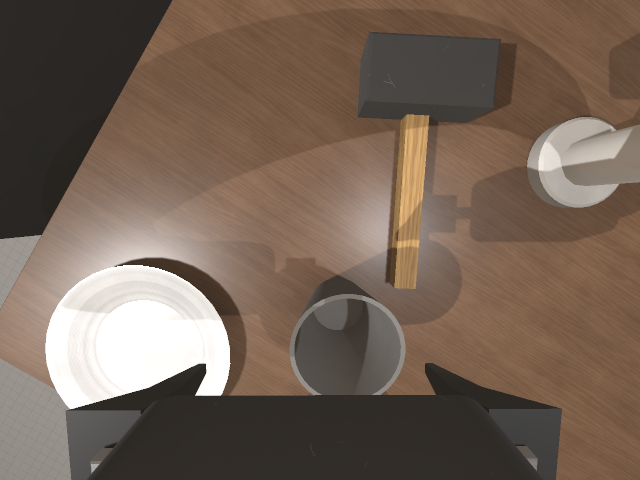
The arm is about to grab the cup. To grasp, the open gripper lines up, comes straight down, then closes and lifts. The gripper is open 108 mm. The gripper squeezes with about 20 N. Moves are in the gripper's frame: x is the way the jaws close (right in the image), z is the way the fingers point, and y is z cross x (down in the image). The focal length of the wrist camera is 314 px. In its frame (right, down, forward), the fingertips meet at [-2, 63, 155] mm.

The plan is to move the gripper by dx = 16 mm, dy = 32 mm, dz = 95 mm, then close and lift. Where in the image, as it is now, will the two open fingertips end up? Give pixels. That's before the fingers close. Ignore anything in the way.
[268, 346] and [402, 346]

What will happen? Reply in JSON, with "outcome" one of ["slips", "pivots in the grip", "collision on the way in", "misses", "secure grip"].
{"outcome": "secure grip"}
